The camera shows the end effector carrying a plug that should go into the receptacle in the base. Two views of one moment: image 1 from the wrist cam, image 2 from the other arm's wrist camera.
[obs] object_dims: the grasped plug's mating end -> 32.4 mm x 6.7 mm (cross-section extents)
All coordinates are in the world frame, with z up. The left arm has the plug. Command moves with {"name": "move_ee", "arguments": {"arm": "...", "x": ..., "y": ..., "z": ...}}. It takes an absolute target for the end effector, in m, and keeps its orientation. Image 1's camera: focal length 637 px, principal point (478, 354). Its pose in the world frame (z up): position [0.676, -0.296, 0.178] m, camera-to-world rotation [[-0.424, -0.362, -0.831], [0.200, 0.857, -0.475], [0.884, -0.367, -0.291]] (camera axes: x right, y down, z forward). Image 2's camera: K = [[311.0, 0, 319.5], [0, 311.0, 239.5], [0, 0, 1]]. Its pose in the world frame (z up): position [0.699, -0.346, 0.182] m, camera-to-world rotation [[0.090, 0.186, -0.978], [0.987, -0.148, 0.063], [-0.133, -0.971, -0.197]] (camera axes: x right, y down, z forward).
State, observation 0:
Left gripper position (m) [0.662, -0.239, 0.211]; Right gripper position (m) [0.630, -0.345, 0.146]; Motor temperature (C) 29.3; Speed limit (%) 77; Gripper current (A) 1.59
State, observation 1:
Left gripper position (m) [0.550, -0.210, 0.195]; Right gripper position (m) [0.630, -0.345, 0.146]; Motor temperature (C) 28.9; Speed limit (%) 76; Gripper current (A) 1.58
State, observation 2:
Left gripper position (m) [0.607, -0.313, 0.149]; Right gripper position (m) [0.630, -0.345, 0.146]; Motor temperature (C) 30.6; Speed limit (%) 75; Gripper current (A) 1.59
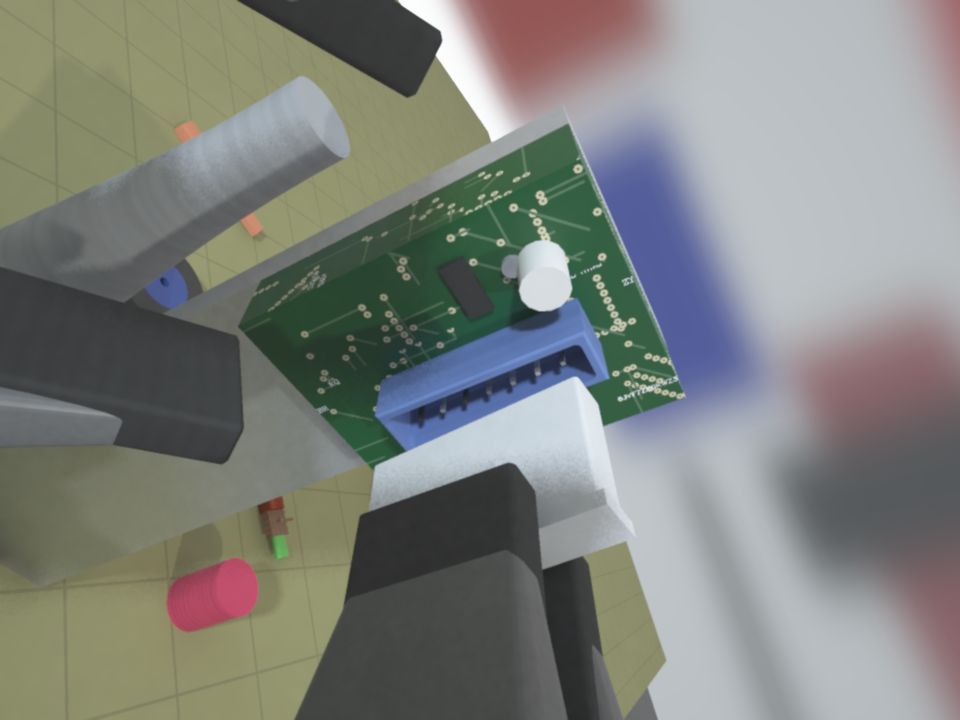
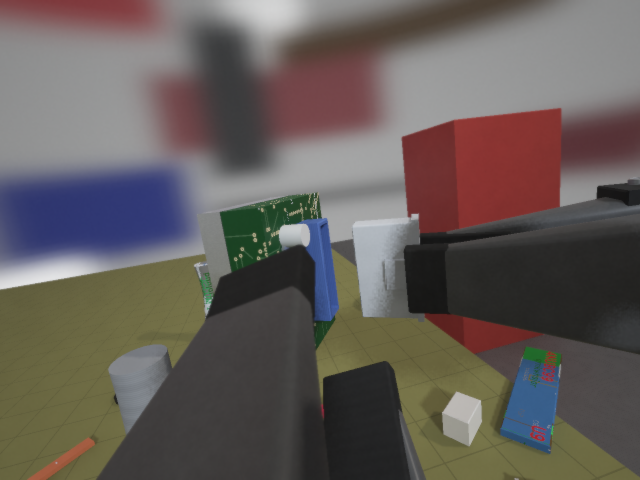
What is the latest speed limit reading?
75%
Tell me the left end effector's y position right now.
-0.313
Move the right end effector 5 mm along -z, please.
{"name": "move_ee", "arguments": {"arm": "right", "x": 0.630, "y": -0.345, "z": 0.141}}
